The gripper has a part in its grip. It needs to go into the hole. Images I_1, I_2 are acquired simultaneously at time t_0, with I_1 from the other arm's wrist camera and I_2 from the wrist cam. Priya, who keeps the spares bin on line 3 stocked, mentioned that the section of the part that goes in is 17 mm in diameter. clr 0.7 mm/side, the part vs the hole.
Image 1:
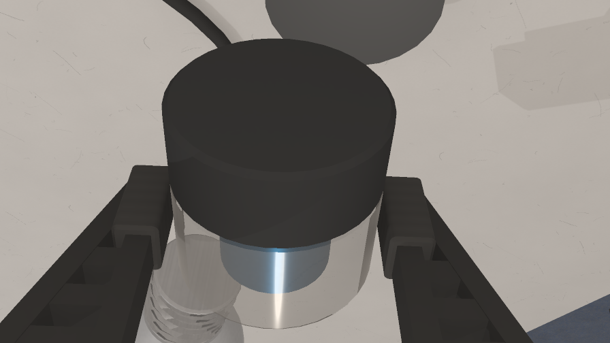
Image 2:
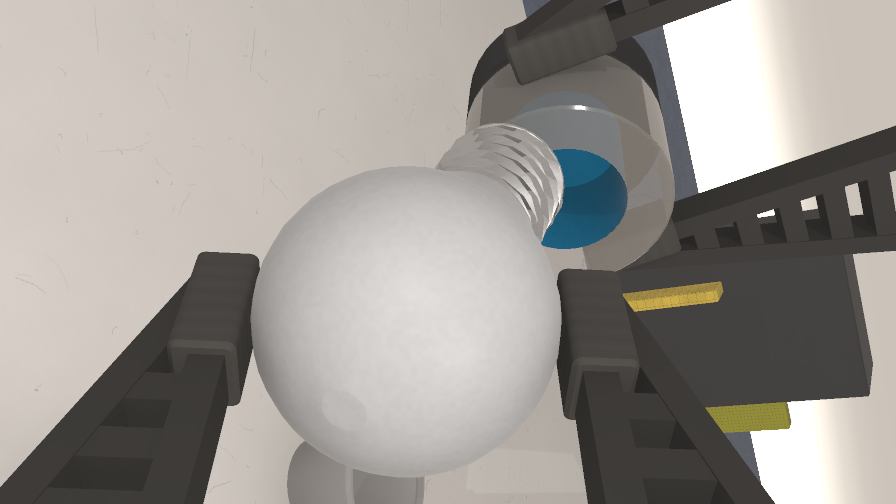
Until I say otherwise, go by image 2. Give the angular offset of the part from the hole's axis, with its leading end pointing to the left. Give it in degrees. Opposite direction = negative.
-15

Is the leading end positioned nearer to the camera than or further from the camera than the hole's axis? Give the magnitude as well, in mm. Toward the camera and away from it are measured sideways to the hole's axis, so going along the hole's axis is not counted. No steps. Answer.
11.8 mm nearer

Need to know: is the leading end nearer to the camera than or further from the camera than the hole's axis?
Nearer

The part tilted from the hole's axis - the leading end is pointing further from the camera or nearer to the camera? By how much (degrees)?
9° further

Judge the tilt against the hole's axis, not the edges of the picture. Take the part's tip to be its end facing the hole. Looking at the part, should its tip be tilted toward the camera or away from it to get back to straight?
toward
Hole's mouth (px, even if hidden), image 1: [275, 249]
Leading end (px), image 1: [198, 271]
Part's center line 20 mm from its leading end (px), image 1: [183, 315]
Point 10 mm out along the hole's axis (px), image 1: [273, 286]
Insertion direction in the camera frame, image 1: [0.05, -0.74, -0.67]
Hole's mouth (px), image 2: [565, 200]
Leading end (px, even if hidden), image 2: [505, 178]
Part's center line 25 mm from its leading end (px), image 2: [444, 267]
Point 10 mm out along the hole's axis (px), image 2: [567, 241]
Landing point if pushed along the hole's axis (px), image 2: [507, 133]
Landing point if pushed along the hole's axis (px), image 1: [195, 228]

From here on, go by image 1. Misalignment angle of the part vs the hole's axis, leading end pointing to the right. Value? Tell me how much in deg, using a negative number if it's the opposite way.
12
